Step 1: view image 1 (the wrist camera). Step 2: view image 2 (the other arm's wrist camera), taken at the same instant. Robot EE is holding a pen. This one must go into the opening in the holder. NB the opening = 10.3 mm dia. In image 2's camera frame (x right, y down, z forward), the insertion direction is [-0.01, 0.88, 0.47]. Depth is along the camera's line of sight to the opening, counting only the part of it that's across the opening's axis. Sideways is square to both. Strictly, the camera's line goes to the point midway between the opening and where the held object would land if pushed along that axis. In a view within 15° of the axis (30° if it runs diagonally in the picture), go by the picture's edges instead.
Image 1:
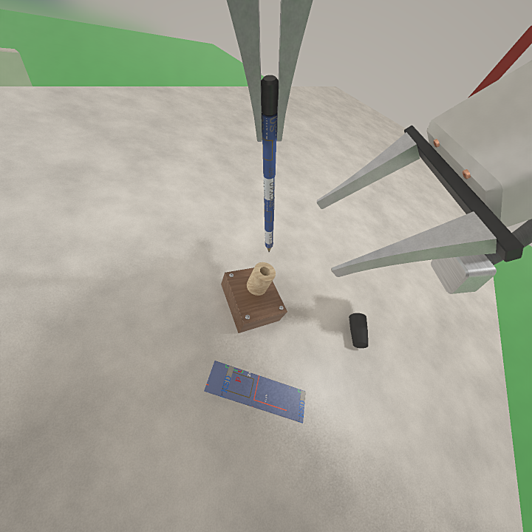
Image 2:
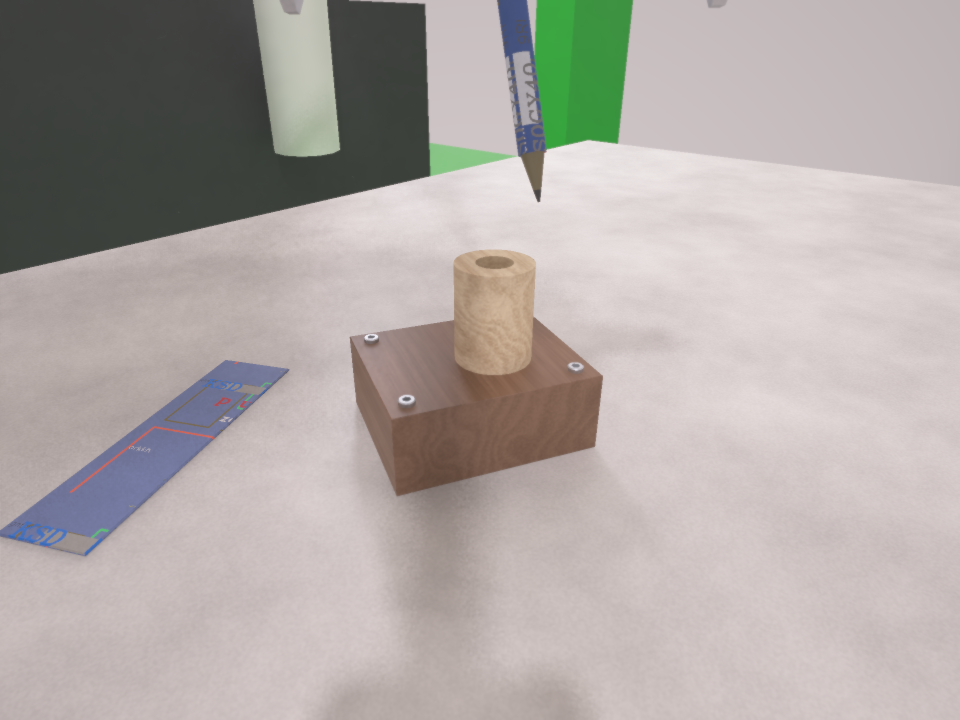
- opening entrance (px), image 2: [494, 262]
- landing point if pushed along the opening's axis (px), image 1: [263, 262]
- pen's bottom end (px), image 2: [538, 202]
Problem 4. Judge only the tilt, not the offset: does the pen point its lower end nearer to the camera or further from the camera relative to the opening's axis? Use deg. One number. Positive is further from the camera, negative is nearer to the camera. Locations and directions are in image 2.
-19
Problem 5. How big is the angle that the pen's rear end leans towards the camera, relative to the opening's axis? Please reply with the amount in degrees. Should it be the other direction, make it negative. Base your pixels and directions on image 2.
-19
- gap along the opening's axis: 15.7 mm
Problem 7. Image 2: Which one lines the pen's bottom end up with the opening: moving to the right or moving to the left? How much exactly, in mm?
left, 10.9 mm
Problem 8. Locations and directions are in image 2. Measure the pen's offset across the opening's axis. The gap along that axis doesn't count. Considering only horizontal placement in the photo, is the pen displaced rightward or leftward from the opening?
It's displaced rightward.
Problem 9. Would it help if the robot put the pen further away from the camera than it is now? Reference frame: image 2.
No
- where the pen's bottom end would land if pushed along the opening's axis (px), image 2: [535, 261]
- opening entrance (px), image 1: [265, 271]
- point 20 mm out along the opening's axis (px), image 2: [496, 185]
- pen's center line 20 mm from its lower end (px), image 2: [528, 120]
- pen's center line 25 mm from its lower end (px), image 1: [269, 236]
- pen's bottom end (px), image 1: [269, 252]
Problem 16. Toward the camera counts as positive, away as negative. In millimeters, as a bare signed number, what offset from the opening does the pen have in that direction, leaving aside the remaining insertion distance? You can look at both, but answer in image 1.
-9.6
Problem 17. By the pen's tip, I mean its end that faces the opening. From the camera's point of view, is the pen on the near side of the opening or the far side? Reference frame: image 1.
The far side.
